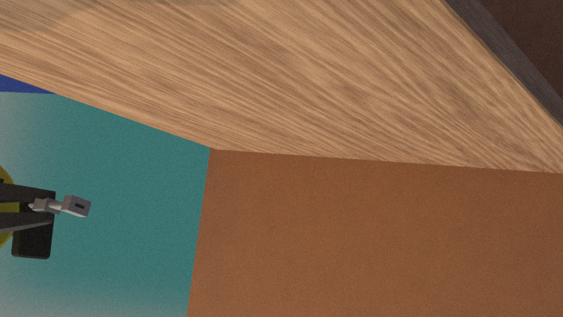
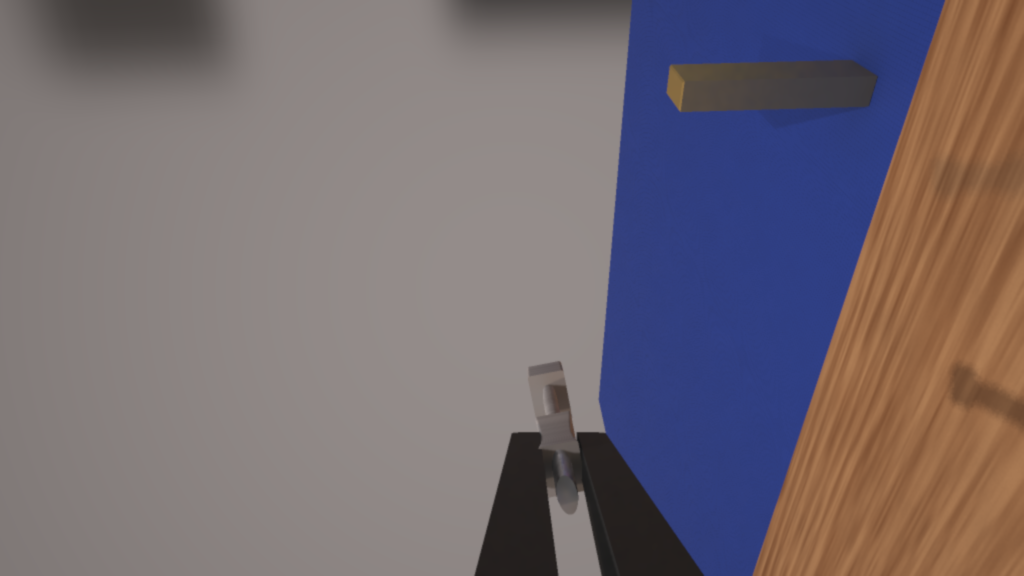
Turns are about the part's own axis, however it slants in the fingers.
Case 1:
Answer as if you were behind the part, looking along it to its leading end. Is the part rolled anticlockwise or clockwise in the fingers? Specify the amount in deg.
11 deg anticlockwise
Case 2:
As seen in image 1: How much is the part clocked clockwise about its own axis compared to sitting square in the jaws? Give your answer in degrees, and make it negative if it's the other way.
11
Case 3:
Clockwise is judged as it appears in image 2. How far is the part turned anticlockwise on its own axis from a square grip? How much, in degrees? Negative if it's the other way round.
11
